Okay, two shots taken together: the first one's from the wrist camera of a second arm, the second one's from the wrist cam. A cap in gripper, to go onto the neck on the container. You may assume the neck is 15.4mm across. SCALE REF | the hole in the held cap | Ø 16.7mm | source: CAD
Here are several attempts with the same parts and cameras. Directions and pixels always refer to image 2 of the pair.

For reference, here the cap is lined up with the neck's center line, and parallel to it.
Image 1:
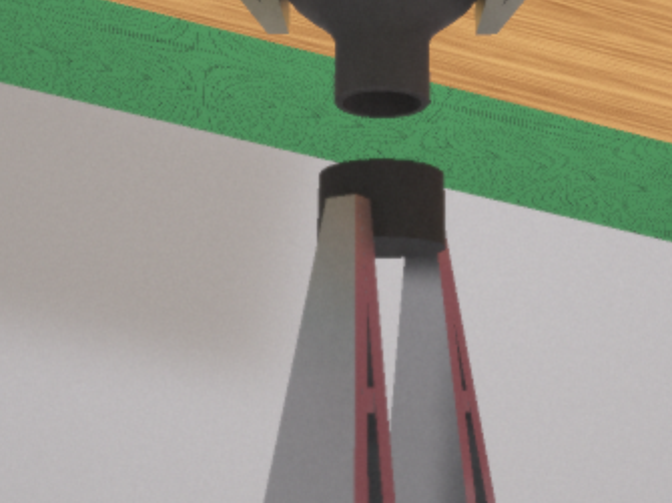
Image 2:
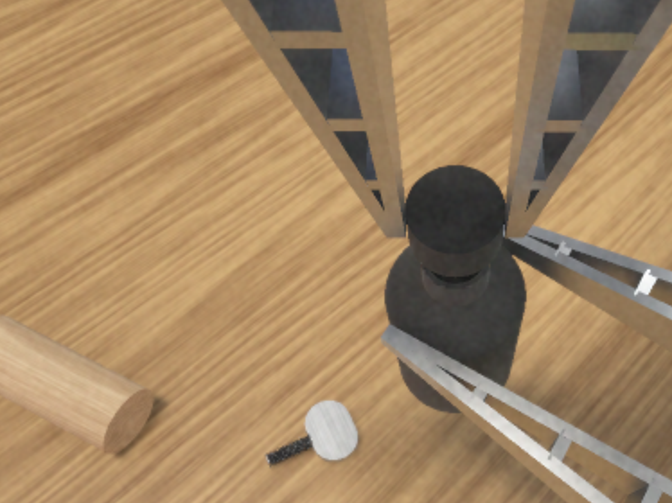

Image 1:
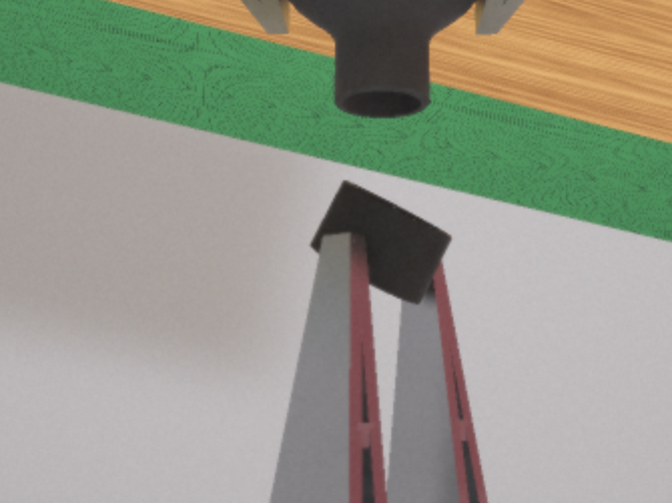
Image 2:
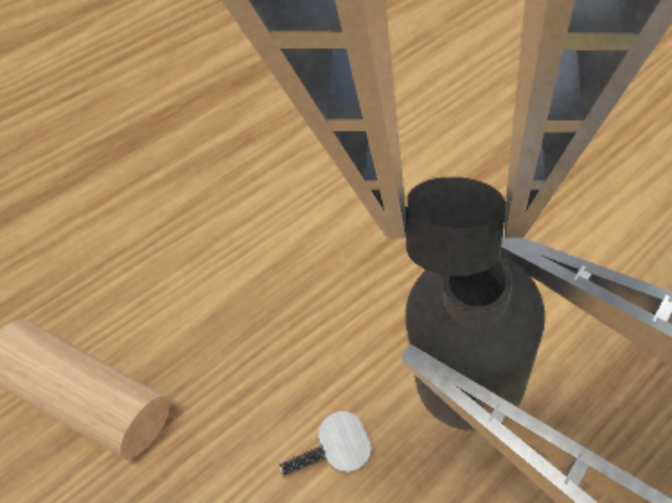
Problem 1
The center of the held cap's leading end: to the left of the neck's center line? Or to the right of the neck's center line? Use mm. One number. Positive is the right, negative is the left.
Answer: -5

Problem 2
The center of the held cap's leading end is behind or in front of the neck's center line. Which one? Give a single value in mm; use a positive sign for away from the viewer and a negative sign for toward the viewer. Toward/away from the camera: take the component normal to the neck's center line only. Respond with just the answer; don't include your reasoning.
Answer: 0

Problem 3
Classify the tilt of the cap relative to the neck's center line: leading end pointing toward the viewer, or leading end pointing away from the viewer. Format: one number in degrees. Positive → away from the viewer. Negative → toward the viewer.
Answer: -31

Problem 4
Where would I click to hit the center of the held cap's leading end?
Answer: (453, 248)

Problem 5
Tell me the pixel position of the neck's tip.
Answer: (477, 279)

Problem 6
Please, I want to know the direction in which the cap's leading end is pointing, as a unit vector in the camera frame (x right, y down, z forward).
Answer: [-0.07, 0.84, 0.54]

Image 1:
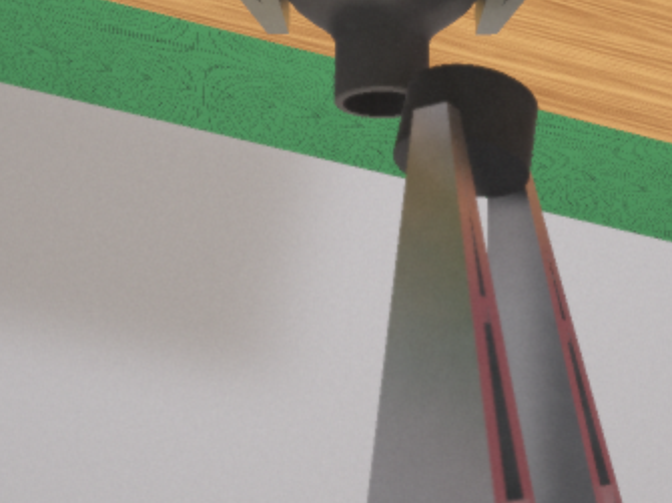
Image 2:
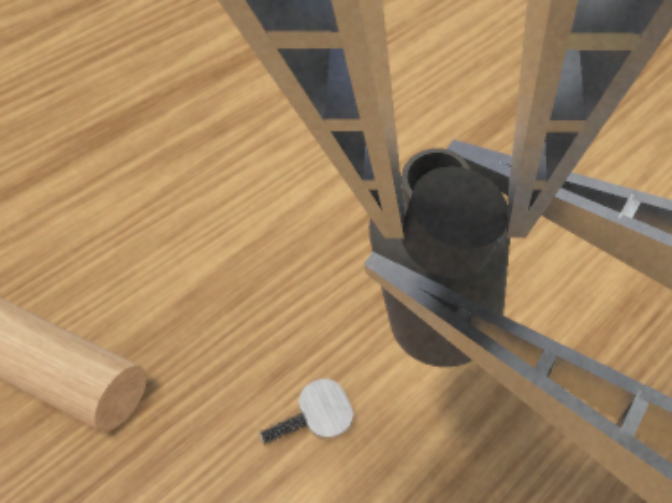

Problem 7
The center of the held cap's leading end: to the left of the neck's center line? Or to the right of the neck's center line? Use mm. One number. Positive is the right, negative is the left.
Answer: 1

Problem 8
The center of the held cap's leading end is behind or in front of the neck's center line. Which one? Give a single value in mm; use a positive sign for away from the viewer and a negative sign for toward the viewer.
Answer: -17

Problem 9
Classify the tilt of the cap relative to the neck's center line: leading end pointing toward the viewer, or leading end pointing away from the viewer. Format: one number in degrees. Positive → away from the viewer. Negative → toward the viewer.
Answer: -4

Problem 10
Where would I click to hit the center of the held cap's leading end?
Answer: (447, 237)

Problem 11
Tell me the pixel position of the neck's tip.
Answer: (436, 176)

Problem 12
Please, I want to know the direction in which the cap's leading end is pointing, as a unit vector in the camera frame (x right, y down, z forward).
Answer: [-0.26, 0.56, 0.79]

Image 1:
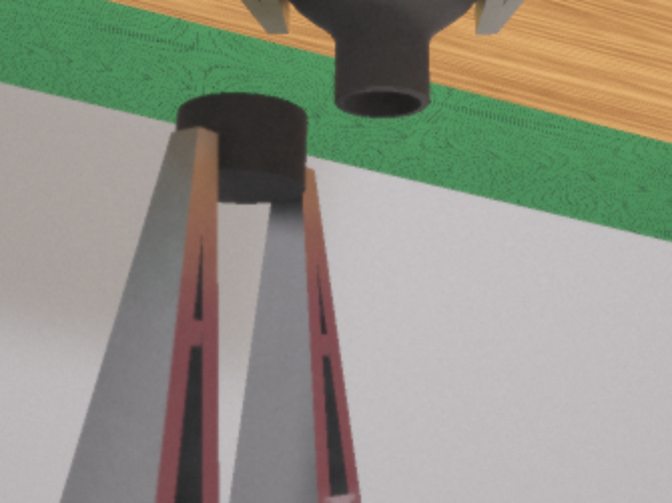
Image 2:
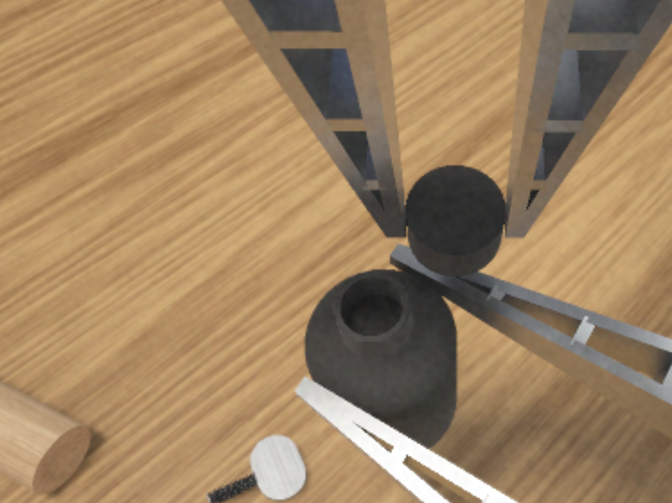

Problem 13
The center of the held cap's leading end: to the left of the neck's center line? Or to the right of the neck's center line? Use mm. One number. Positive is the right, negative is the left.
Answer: 18

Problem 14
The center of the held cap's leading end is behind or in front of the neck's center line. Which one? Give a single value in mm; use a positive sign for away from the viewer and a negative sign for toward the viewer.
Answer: 12

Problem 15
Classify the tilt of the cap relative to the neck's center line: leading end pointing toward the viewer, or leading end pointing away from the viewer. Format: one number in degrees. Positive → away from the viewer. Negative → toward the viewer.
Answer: 1

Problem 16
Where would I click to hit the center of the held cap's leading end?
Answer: (454, 233)

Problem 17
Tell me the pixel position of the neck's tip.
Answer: (371, 306)

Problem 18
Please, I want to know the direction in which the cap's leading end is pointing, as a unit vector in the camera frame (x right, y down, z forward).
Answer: [-0.05, 0.43, 0.90]

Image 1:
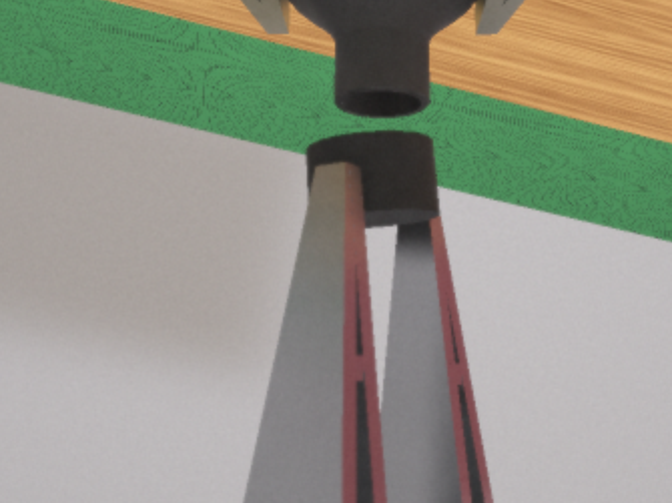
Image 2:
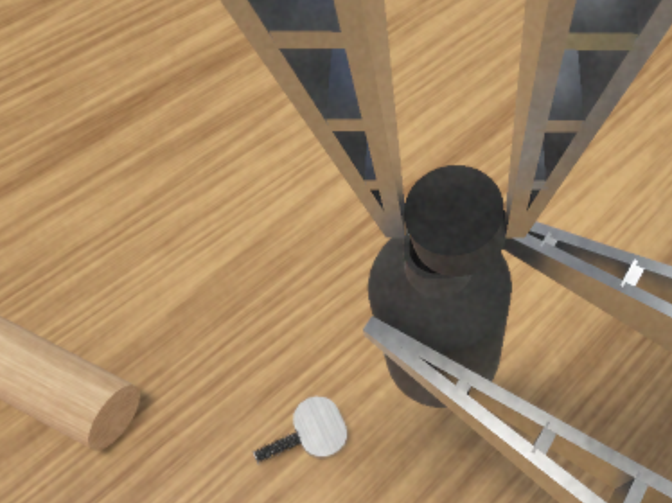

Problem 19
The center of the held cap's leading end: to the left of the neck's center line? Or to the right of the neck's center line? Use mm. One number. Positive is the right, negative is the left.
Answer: 4

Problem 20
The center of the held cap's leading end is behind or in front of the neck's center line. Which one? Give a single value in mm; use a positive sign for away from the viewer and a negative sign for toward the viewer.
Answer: -1

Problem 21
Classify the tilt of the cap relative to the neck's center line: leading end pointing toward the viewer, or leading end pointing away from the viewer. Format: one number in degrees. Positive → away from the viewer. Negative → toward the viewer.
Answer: 2

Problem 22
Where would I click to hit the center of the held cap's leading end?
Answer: (459, 232)

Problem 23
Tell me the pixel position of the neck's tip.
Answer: (438, 246)

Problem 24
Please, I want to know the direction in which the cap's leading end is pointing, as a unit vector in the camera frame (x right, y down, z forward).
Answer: [0.07, 0.41, 0.91]

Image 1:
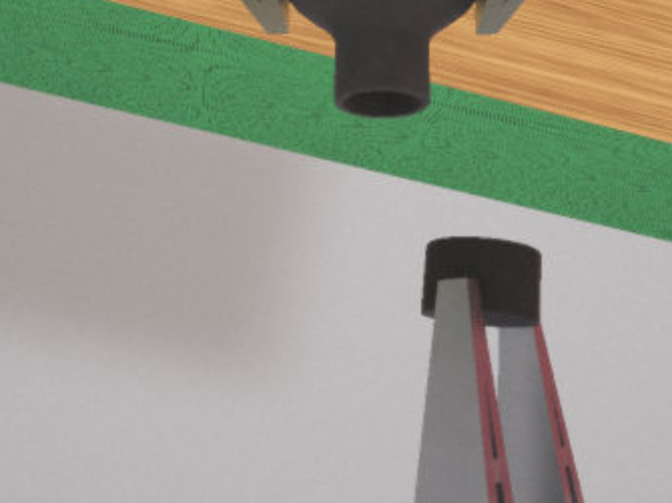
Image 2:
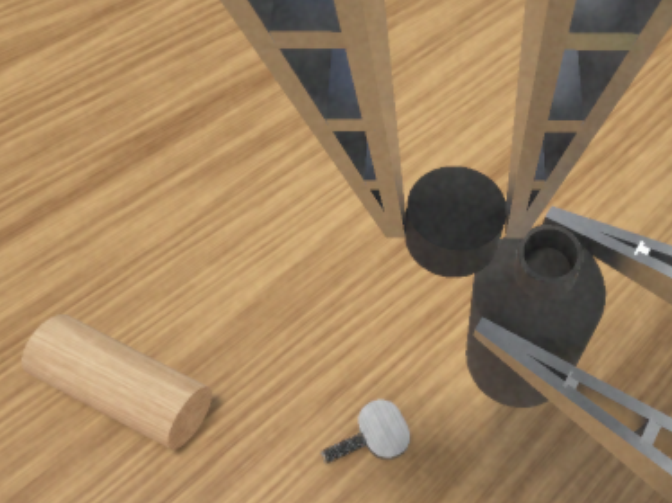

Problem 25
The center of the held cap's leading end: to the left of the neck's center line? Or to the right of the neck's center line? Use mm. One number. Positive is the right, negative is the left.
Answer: -22

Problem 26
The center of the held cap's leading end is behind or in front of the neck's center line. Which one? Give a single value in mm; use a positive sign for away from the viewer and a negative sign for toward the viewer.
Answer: -10

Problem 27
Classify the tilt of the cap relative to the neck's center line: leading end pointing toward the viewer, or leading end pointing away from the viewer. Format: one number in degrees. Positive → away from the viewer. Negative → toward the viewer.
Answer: -5

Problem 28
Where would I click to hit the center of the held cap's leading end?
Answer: (451, 236)

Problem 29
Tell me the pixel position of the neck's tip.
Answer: (550, 252)

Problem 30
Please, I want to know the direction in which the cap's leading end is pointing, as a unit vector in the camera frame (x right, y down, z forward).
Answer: [-0.12, 0.52, 0.85]
